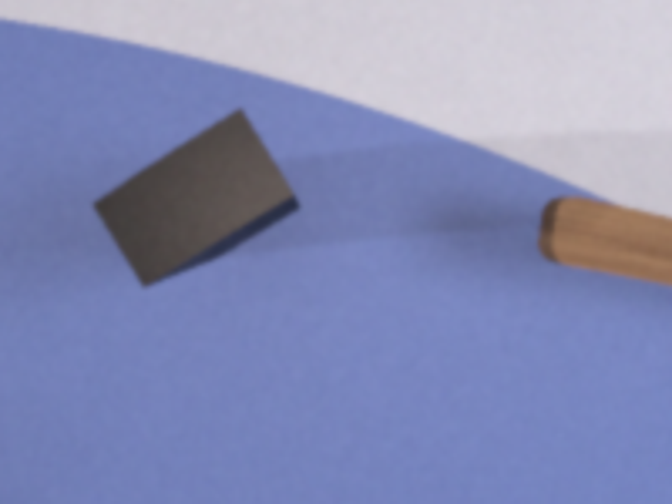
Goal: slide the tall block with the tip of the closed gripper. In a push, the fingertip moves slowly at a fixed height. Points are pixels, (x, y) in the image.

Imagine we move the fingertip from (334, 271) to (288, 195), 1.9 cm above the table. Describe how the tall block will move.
It slides, and turns counterclockwise by about 20° (seen from above).
